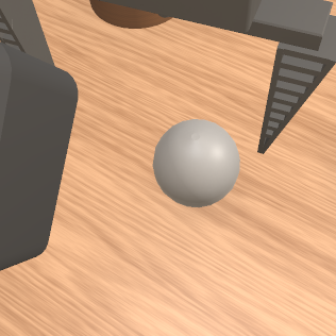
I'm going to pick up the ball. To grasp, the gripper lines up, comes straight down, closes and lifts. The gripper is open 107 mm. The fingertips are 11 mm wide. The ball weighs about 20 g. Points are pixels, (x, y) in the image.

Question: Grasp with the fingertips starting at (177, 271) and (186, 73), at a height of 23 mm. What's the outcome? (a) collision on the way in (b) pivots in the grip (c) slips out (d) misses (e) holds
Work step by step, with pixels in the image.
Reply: Way in: clear.
The fingers overlap it by 17 mm from their tips.
Width at the pads: 38 mm
Once gripped, the pads press on it about 10° from head-on.
Weight: about 20 g
Center of mass: (196, 164), 6 mm horizontally from the middle of where it's gripped
The pads can hold that.
Answer: e
